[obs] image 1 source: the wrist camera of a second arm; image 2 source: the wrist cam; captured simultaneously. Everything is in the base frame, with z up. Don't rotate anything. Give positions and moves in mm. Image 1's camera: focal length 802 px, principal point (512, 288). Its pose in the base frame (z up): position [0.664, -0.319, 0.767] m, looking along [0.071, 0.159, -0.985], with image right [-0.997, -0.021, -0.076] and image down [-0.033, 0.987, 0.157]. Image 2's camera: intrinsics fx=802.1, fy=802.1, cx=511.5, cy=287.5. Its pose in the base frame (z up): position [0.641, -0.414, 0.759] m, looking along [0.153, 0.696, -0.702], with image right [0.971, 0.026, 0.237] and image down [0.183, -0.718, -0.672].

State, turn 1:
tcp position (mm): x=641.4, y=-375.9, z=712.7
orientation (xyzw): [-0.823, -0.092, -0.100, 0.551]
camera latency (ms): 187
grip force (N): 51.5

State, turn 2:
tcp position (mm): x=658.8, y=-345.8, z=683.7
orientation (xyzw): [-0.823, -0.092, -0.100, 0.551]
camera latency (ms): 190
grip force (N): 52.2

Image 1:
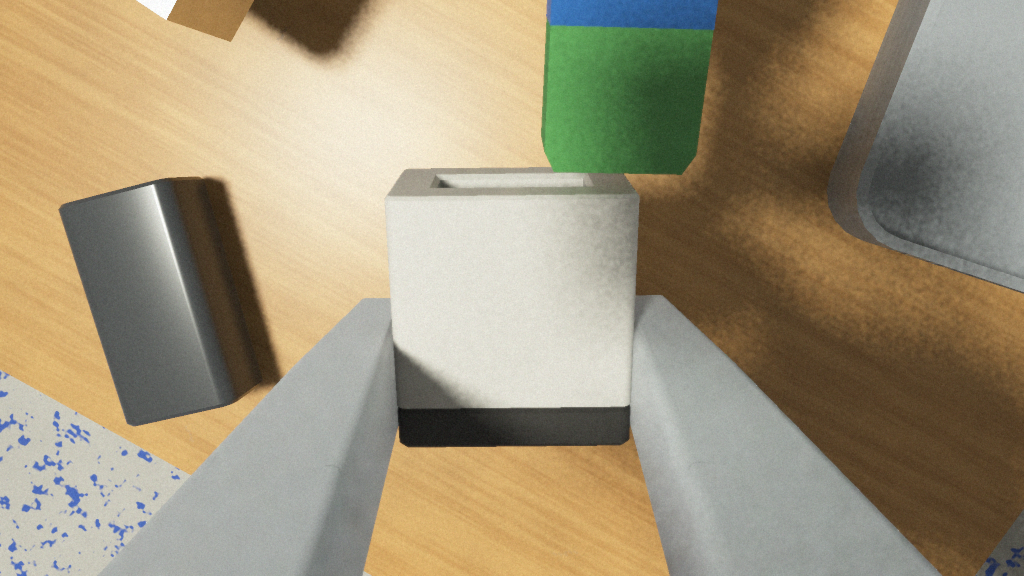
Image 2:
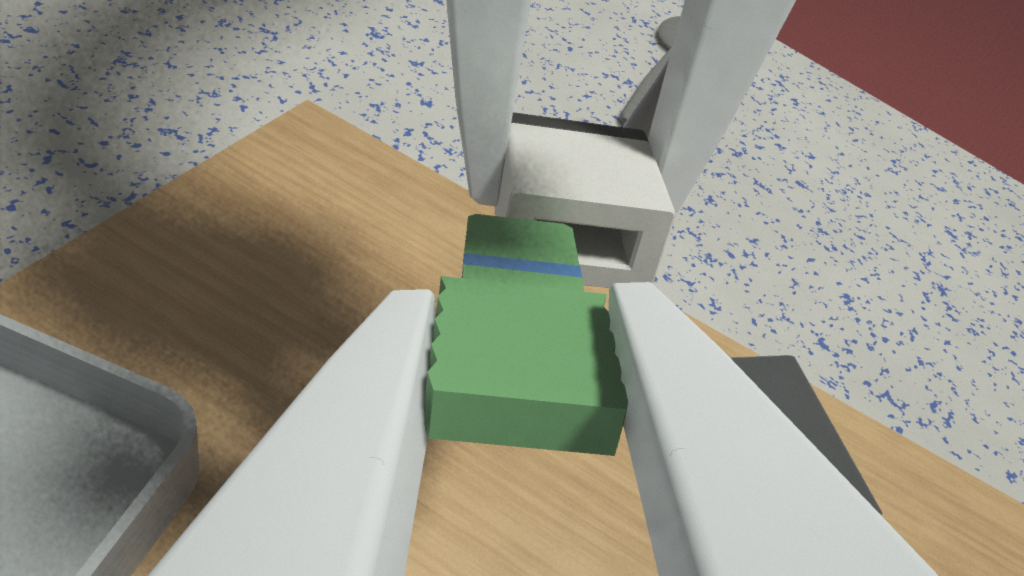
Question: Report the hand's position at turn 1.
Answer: x=641.4, y=-375.9, z=712.7
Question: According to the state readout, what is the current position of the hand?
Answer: x=658.8, y=-345.8, z=683.7
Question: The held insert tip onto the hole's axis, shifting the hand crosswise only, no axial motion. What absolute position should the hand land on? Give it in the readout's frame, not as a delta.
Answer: x=670.4, y=-345.7, z=682.9
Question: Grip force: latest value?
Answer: 52.2 N
